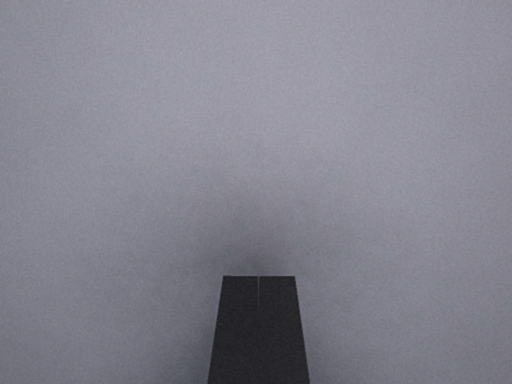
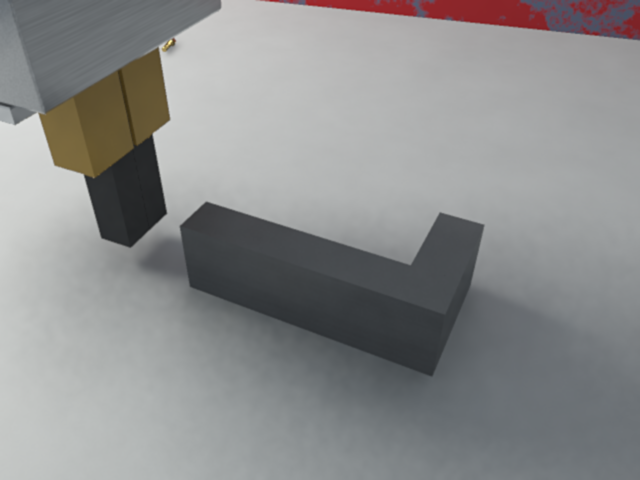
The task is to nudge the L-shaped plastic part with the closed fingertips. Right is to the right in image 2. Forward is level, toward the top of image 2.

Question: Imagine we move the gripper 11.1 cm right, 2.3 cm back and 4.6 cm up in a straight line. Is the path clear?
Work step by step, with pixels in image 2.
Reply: Path of the gripper's tip: (135, 227) to (392, 173)
Height above the table: 1.1 cm to 5.6 cm
After 3.3 cm, a finger hits the L-shaped plastic part at (190, 217).
Answer: No.
